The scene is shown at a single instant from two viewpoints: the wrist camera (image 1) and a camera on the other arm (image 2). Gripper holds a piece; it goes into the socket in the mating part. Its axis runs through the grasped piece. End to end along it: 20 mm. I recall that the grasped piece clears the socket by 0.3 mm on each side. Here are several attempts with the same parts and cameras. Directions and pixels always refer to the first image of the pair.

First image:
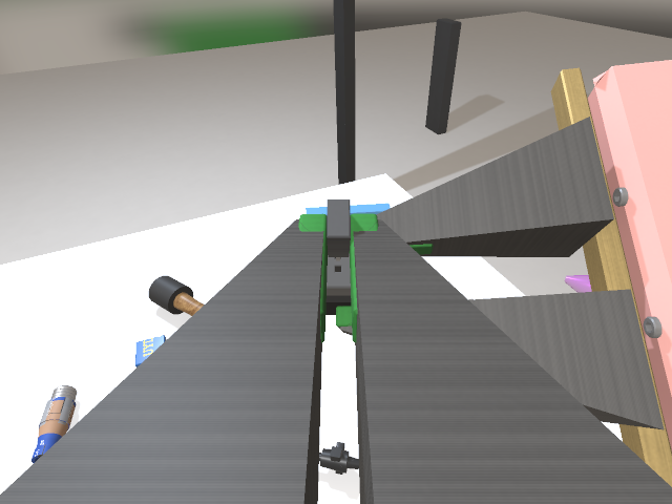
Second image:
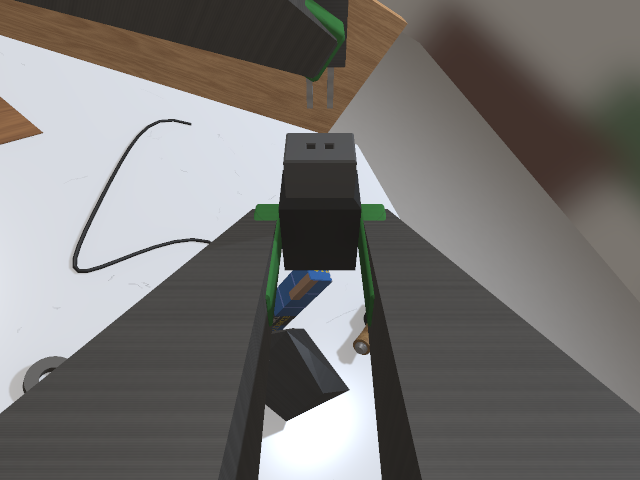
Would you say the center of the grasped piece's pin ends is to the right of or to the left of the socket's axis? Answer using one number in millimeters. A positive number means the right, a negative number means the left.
0
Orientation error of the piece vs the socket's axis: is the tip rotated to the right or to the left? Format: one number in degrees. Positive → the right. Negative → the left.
0
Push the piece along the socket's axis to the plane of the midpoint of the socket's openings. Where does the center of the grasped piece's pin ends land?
(338, 262)
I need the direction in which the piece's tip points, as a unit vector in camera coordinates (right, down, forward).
[0.00, 0.33, 0.95]

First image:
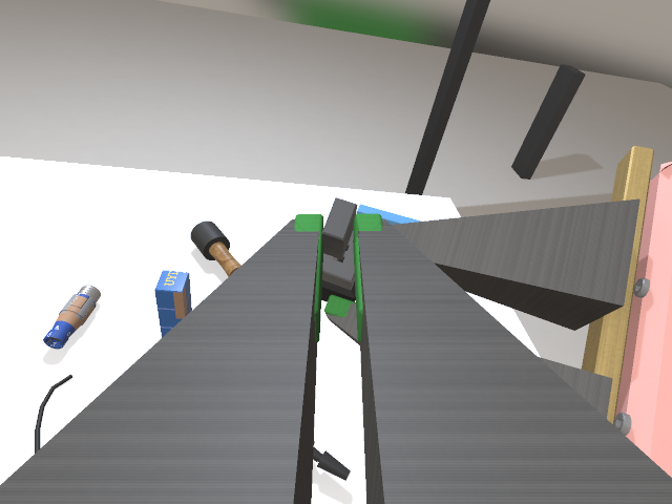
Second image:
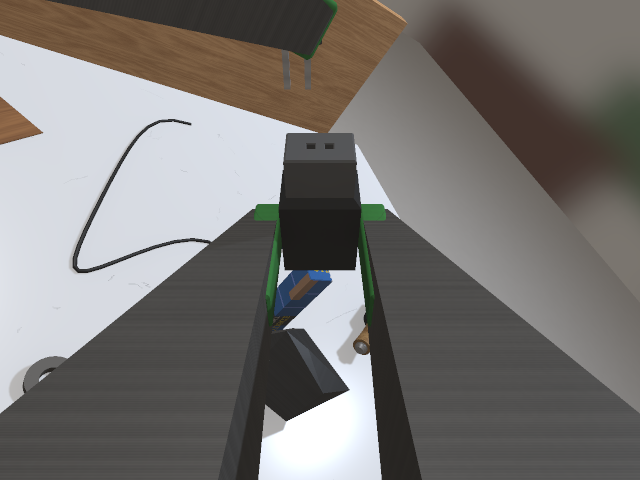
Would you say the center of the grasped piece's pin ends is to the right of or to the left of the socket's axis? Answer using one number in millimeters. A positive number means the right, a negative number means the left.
-1
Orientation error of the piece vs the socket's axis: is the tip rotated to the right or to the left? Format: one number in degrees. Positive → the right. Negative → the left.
-1
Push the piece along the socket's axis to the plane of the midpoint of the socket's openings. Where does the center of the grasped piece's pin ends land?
(337, 265)
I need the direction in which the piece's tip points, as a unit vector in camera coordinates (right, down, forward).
[-0.01, 0.32, 0.95]

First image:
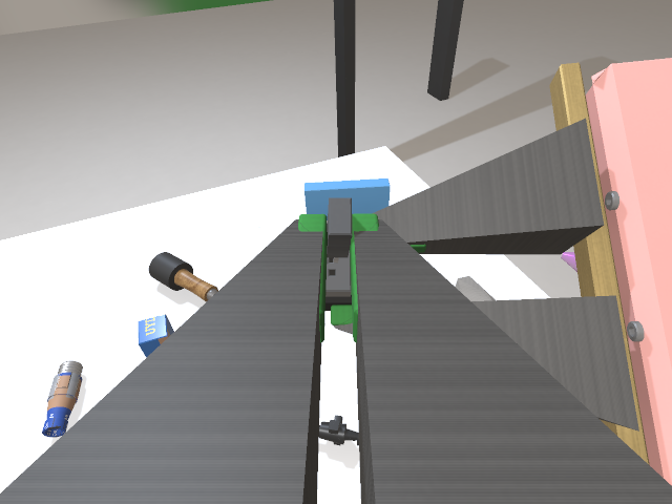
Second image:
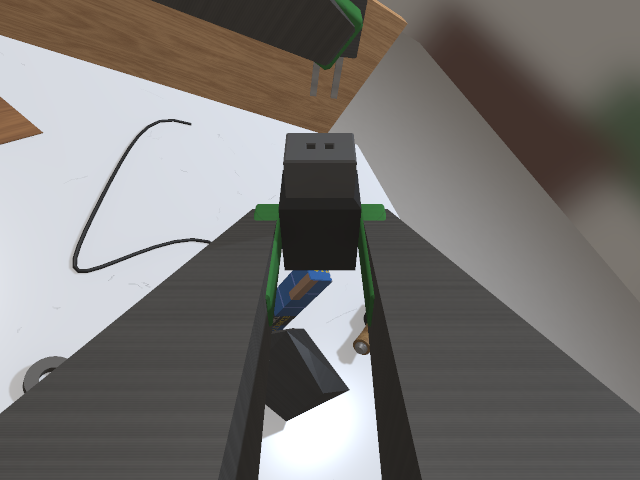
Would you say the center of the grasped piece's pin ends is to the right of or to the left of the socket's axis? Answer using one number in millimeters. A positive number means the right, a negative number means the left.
1
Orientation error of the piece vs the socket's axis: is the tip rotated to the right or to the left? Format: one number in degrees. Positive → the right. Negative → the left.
-3
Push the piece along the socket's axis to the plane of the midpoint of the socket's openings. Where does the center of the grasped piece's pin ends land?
(336, 263)
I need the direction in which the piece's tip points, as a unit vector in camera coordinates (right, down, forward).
[-0.04, 0.37, 0.93]

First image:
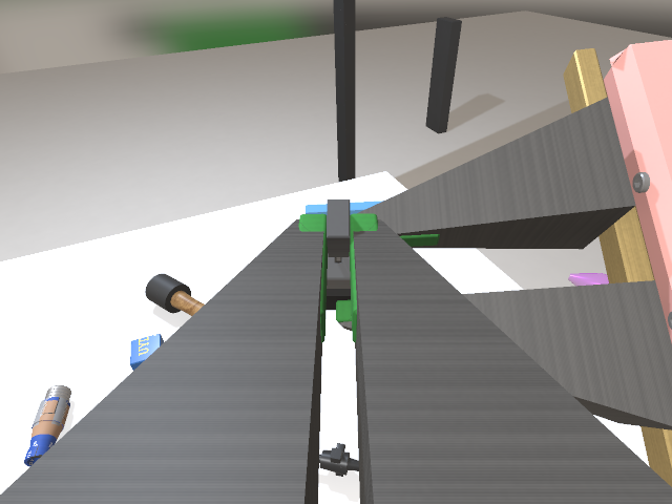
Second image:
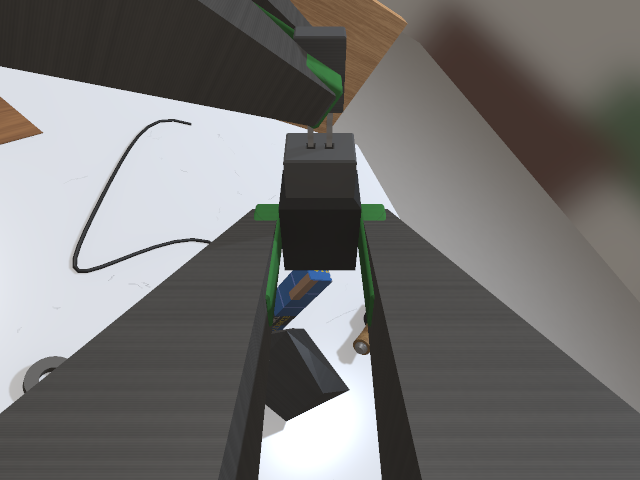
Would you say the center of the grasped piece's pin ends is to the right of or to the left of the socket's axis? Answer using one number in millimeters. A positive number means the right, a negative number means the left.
0
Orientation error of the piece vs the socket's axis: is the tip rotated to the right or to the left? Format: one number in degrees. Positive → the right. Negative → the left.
0
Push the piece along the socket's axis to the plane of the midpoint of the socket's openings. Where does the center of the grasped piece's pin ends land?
(338, 252)
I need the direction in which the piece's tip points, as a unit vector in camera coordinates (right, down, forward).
[0.01, 0.33, 0.95]

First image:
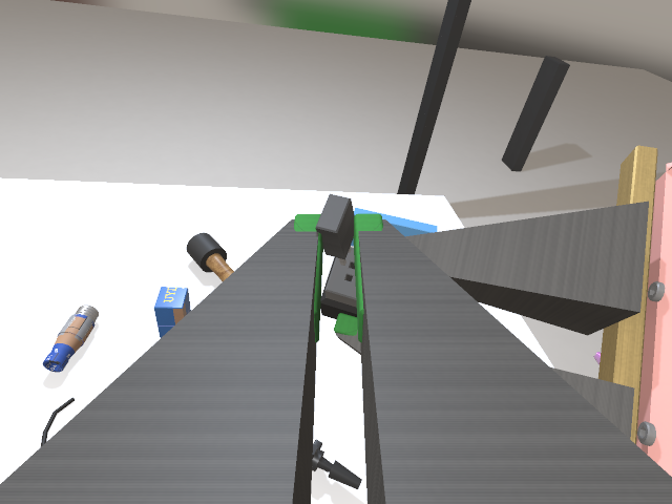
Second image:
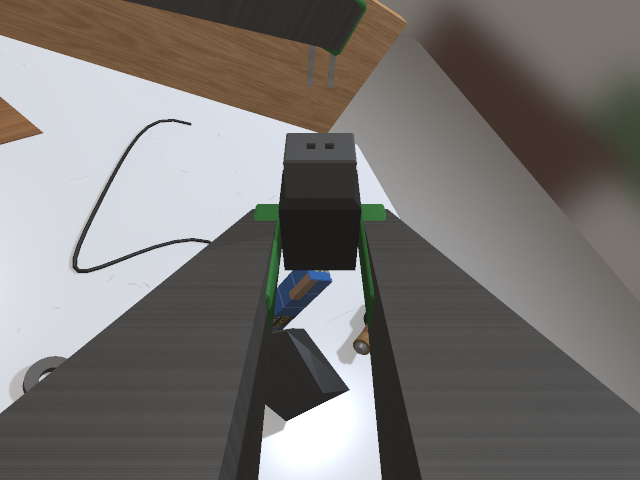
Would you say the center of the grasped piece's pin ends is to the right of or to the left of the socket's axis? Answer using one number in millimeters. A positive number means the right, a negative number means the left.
-1
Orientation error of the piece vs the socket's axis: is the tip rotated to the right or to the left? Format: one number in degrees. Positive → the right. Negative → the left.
9
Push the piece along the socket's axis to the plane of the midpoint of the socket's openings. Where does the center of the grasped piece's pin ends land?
(345, 270)
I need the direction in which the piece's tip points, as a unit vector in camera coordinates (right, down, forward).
[0.15, 0.44, 0.89]

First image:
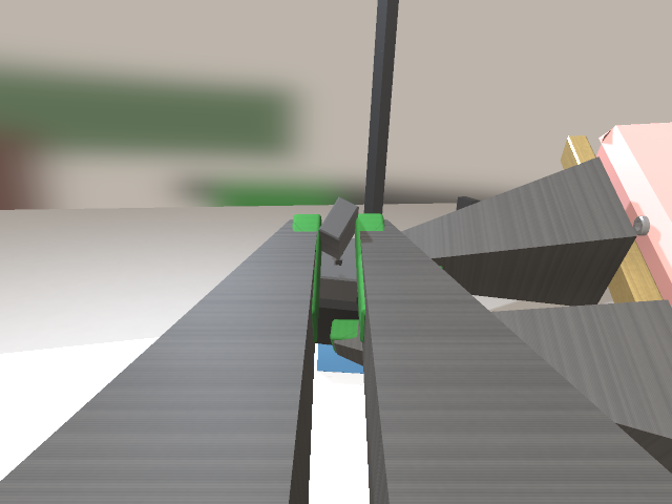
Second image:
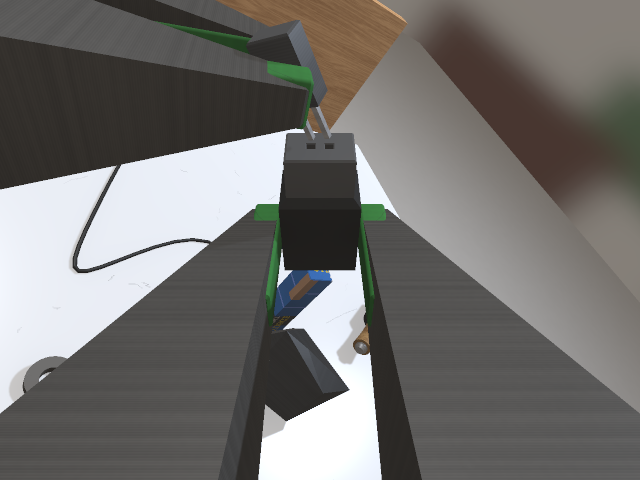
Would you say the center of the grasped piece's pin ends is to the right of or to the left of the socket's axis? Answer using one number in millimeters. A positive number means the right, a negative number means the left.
0
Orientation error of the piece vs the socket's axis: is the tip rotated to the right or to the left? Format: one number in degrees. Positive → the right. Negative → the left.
0
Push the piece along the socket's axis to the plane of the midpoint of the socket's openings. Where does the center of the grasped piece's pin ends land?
(338, 256)
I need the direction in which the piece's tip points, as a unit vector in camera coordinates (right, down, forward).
[0.01, 0.33, 0.95]
